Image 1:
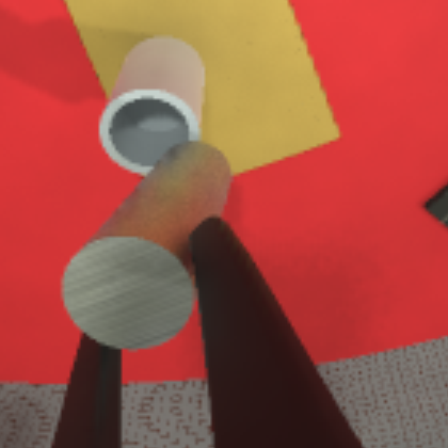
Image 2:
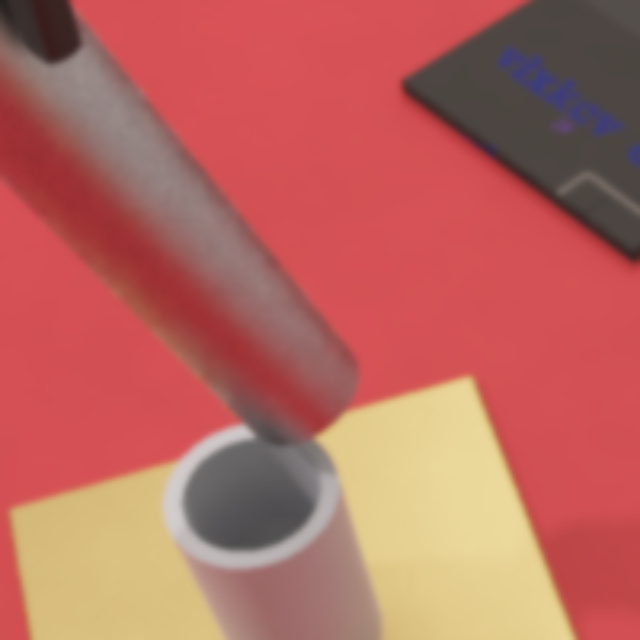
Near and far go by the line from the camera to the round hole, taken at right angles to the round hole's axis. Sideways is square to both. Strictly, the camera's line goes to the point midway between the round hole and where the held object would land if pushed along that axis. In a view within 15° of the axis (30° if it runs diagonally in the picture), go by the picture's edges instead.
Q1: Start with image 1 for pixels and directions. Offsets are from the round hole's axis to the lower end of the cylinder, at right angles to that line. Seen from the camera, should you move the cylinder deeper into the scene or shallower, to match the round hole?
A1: Shallower
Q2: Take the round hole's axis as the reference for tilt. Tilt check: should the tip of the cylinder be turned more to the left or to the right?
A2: left
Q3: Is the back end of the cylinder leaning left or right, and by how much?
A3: Left, 6°
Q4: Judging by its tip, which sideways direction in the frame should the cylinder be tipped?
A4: Left
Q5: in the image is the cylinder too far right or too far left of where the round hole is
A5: too far right
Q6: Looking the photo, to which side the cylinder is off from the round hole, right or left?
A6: Right
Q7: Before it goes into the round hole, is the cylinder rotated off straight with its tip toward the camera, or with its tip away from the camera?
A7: It's rotated with its tip away from the camera.
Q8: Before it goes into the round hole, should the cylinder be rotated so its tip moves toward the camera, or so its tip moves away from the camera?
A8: It should be rotated so its tip moves toward the camera.
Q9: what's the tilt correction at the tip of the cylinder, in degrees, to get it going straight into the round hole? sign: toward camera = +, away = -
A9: +16°
